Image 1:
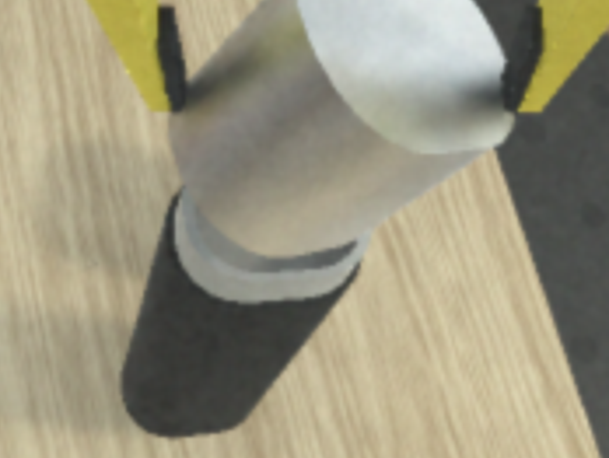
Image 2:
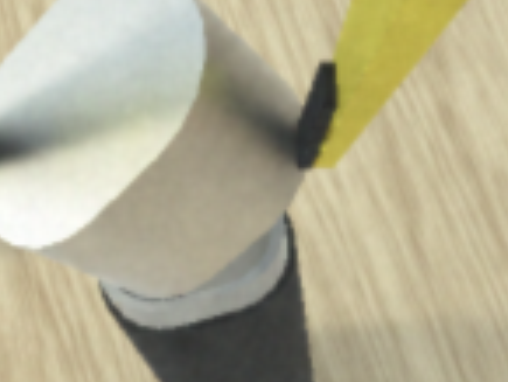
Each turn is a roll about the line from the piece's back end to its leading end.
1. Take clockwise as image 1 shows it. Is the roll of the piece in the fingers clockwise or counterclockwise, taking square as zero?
Counterclockwise

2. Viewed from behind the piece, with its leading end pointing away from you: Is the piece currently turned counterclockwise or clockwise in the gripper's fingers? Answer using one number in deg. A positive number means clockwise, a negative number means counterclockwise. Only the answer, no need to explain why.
-30

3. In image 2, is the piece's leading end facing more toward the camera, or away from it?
Away

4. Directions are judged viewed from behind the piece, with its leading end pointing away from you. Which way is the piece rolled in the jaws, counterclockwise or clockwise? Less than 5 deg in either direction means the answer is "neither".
Counterclockwise
